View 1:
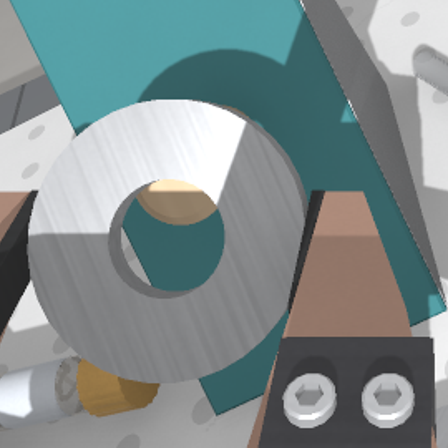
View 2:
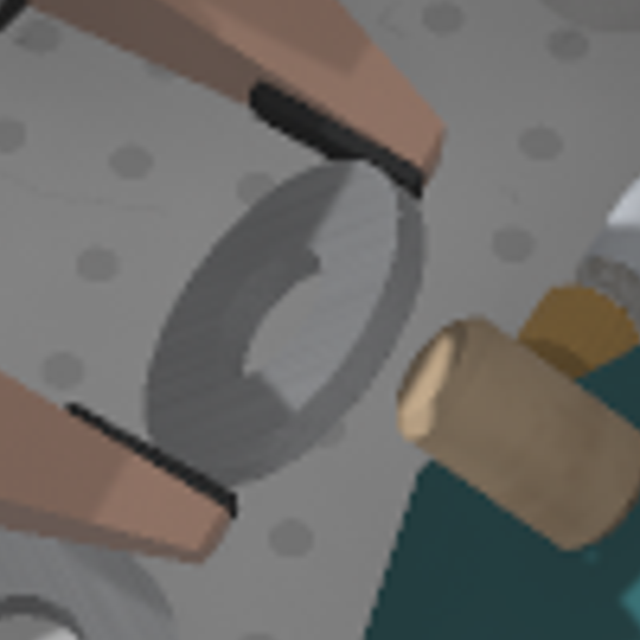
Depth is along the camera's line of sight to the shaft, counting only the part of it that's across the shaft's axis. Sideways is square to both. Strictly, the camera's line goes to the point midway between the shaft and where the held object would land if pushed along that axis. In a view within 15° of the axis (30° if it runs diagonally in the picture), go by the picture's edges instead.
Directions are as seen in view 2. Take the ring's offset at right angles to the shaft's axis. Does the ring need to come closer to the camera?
Yes.
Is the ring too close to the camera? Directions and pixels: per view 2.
No.
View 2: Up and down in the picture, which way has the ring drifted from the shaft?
Down
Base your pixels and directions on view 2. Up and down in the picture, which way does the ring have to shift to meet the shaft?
Up
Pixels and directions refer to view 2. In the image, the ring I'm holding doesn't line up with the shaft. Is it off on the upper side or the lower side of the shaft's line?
lower
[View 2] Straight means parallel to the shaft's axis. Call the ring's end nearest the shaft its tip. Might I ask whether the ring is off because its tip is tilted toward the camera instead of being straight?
No
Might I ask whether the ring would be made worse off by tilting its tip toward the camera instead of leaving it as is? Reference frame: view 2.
No
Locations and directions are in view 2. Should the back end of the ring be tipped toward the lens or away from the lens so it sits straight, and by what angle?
Away from the lens, 10°
